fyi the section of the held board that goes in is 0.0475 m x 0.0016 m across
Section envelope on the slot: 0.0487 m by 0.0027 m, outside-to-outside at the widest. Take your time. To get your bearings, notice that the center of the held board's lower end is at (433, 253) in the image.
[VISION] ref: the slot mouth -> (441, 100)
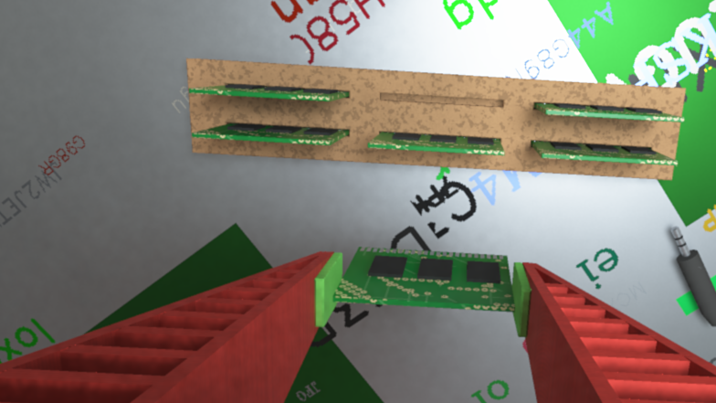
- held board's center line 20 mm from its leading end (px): (428, 276)
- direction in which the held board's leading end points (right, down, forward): [0.01, -0.33, 0.94]
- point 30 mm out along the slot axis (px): (438, 104)
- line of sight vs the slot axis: 4 deg
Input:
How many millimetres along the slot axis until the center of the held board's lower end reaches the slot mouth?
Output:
Hard to tell from nearly end-on: roughly 54 to 80 mm. A side view would settle it.
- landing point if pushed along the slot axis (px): (440, 211)
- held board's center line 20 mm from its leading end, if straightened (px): (429, 272)
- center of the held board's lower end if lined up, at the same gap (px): (434, 110)
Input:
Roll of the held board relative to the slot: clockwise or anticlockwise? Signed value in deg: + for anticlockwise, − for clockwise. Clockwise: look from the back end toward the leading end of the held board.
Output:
0
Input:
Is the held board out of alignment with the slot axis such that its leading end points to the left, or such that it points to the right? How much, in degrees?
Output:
1 deg right
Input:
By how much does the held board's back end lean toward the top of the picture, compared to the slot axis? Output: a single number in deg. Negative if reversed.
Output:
-3
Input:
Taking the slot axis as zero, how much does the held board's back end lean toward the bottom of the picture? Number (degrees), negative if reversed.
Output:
3
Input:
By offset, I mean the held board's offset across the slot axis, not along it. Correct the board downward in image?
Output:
No
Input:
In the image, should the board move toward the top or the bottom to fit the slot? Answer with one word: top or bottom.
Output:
top
